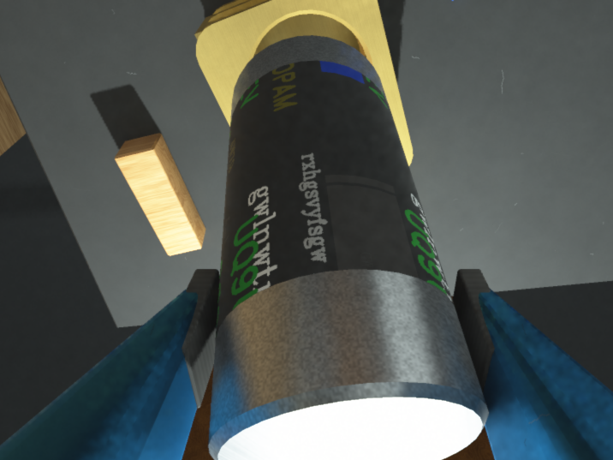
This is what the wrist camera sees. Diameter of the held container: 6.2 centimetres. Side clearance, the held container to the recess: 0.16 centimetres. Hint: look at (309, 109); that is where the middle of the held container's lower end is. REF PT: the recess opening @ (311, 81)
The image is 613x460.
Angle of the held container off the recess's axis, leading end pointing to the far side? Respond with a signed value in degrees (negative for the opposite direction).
-13.2
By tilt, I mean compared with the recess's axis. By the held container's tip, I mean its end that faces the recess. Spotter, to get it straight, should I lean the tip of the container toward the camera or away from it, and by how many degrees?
Away from the camera, 13.2°
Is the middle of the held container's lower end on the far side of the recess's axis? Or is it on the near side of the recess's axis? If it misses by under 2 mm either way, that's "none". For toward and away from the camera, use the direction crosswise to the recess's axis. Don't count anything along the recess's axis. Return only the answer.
near side
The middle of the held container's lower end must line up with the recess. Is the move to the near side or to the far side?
far side
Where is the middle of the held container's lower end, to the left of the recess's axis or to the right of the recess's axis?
left
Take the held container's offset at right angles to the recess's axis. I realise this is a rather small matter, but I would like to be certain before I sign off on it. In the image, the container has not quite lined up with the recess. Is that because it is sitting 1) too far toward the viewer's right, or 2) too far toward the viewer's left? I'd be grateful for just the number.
2
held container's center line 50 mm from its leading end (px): (319, 192)
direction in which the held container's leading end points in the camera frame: [-0.11, -0.77, 0.63]
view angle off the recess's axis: 16.3°
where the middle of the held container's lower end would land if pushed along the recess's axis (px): (301, 64)
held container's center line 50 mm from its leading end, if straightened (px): (318, 162)
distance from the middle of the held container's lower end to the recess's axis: 10 mm
